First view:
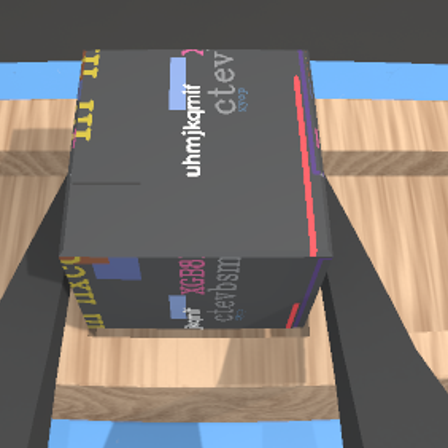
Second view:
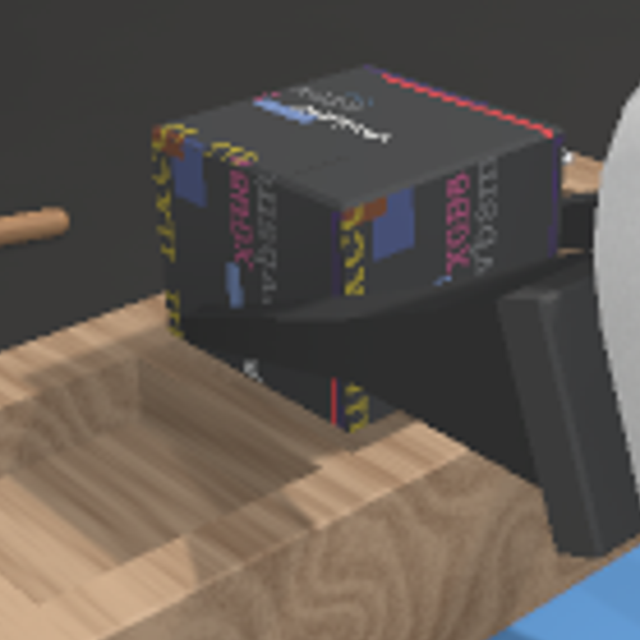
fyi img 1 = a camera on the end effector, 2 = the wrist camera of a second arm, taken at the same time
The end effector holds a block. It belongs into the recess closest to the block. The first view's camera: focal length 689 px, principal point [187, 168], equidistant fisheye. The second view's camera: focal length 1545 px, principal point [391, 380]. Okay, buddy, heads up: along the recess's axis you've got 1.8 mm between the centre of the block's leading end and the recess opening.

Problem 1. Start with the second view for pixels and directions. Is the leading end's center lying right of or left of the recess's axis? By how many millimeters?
Left, 0.4 mm
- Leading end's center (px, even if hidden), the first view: [196, 234]
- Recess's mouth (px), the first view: [198, 238]
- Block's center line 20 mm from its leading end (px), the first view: [195, 185]
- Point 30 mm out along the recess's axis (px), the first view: [199, 161]
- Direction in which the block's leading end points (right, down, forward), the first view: [0.01, 0.54, 0.84]
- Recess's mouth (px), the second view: [364, 347]
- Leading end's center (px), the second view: [361, 338]
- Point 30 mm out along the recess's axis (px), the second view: [361, 166]
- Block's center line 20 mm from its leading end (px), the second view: [358, 218]
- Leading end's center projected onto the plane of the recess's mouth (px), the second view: [361, 348]
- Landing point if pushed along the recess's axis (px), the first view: [196, 238]
